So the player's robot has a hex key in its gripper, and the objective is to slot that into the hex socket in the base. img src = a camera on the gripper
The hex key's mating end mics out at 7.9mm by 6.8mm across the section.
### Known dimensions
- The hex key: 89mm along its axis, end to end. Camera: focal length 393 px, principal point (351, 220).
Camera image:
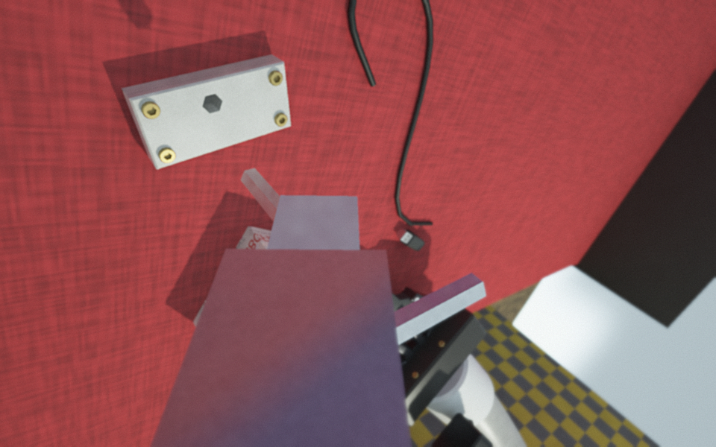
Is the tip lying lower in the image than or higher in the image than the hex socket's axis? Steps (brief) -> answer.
Tip at (250, 176), hex socket at (212, 103)
Gap along the axis ≈ 35.6 mm
Pushed straight in, it lands at (214, 137)
Its miss has a component of 33.3 px toward the bottom of the picture
Scale that way ≈ 2.25 px/mm
Offset = 33.3 / 2.25 = 14.8 mm
Final answer: lower
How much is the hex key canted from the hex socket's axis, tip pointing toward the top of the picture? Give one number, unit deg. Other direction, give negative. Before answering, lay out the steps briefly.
Tip at (250, 176)
20 mm back along its center line: (271, 202)
If it were straight, that would be at (275, 204)
The difference has a component of 3.5 px toward the top of the picture
At about 2.29 px/mm, that's 3.5 / 2.29 = 1.5 mm
Its rear end leans asin(1.5 / 20) = 4° that way, so its tip points toward the bottom of the picture
Final answer: -4
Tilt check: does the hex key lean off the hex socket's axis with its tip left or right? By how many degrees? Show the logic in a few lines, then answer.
Tip at (250, 176)
20 mm back along its center line: (271, 202)
If it were straight, that would be at (275, 204)
The difference has a component of 3.7 px left
At about 2.83 px/mm, that's 3.7 / 2.83 = 1.3 mm
Its rear end leans asin(1.3 / 20) = 4° that way, so its tip points right
Final answer: 4 degrees right
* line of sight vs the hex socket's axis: 28 degrees
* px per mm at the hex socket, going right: 2.4
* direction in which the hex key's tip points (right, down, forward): [-0.54, -0.50, 0.68]
